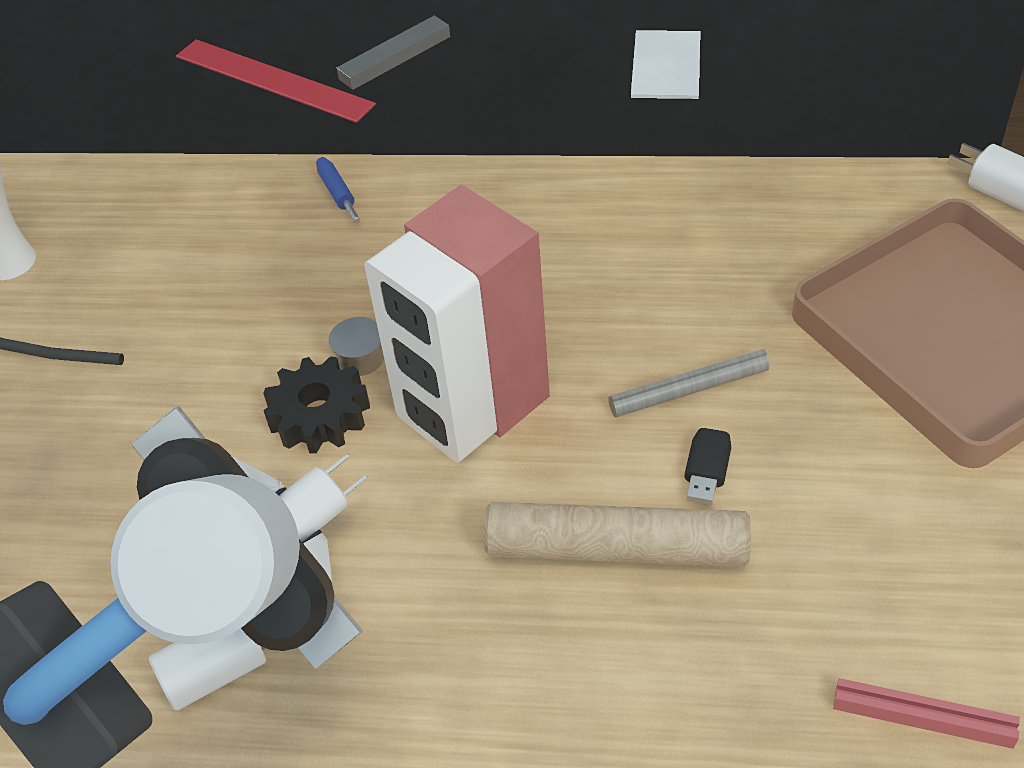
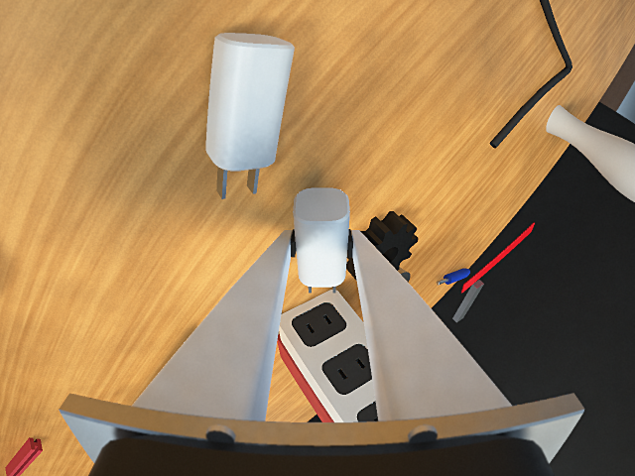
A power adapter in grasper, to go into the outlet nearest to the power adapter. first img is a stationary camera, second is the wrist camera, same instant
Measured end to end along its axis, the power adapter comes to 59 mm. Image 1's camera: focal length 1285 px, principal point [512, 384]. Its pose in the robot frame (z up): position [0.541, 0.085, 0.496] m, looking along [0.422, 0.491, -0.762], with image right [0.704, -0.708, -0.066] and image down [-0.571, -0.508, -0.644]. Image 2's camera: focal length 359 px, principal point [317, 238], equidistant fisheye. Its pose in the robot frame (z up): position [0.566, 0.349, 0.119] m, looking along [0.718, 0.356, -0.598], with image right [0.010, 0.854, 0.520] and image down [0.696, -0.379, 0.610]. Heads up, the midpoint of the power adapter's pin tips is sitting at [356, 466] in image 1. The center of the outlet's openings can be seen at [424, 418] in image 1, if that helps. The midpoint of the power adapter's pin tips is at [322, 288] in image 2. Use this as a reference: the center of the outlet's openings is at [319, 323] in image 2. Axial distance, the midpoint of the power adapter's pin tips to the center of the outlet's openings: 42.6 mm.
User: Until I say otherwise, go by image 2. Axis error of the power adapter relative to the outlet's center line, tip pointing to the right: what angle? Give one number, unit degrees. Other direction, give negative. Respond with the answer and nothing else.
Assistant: +0.3
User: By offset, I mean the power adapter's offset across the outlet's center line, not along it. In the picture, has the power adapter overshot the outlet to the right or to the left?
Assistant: It has overshot to the right.
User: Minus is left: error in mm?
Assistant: 2 mm
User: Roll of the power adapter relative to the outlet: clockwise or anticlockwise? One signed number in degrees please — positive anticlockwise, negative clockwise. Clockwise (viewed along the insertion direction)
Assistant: -31.7
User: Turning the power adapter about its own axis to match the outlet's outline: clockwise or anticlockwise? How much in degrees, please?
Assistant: anticlockwise, 31.7 degrees
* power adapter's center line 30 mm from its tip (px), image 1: [306, 506]
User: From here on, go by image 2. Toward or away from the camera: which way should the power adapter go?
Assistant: Away from the camera
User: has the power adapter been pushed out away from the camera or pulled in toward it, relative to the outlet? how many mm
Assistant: pulled in toward the camera, 3 mm
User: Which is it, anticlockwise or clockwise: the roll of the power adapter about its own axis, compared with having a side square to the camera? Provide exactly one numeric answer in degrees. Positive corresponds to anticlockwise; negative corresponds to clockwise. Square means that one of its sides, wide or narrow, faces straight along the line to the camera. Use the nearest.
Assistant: -0.3
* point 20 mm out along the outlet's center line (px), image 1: [393, 442]
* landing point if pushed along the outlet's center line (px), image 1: [424, 413]
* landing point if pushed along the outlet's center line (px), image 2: [322, 328]
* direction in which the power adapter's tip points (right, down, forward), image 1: [0.70, -0.57, 0.42]
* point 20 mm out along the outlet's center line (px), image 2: [318, 306]
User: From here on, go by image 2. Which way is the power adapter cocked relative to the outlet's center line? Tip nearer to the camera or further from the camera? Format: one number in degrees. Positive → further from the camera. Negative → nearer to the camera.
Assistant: +0.1
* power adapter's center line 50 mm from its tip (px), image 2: [321, 218]
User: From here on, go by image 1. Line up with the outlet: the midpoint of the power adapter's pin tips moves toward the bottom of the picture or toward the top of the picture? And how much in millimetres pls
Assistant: down, 2 mm
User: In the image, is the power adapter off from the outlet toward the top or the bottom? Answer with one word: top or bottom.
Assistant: top
